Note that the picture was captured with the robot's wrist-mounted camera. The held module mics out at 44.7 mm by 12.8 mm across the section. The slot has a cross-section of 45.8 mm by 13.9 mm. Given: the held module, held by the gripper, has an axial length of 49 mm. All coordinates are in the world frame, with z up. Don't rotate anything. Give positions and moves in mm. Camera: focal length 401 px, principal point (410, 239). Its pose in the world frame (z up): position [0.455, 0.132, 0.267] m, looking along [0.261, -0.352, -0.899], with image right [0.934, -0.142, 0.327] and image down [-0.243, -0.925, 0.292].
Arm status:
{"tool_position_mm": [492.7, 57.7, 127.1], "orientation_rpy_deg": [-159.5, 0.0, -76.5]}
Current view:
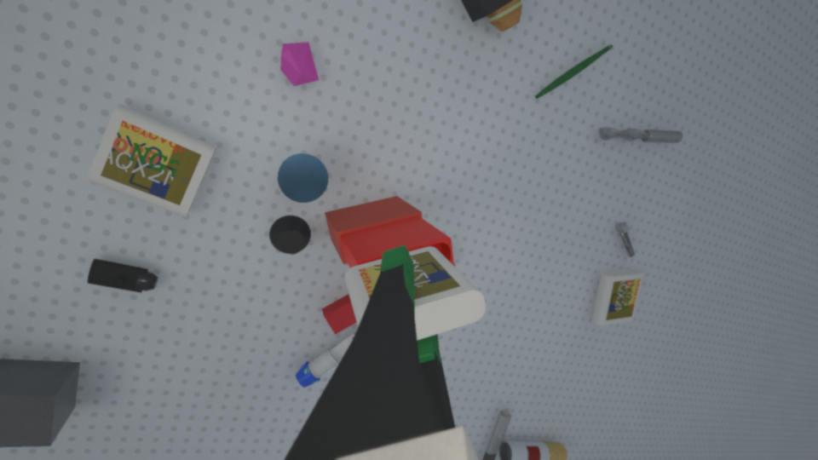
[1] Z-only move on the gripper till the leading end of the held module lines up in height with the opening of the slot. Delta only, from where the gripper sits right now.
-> [0.0, 0.0, -9.3]
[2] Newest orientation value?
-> [-159.5, 0.0, -76.5]
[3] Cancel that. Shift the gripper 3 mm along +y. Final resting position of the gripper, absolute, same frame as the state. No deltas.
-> [492.7, 60.7, 127.1]
